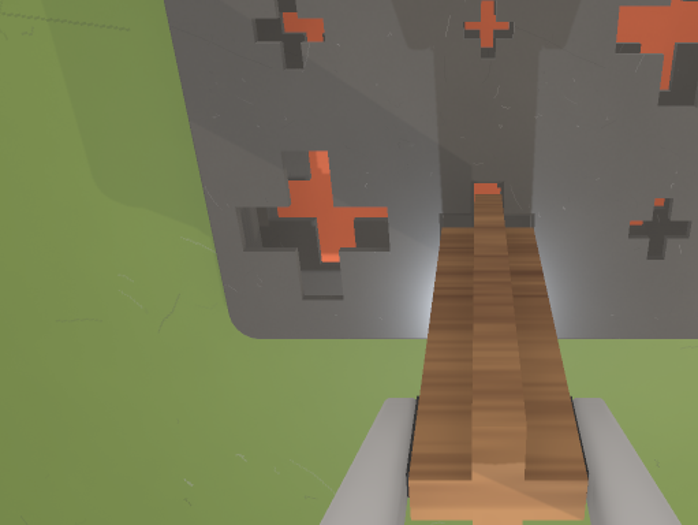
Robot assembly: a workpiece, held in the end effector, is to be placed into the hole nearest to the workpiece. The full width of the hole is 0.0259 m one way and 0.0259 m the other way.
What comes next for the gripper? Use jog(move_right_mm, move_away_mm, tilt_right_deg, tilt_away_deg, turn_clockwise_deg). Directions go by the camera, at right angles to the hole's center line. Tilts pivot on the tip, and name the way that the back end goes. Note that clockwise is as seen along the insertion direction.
jog(0.0, 0.0, 0, 0, 0)

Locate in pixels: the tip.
(487, 240)

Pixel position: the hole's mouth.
(486, 229)

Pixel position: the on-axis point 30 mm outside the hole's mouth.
(488, 265)

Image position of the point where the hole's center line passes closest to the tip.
(487, 240)

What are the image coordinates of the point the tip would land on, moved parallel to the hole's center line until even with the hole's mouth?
(487, 229)
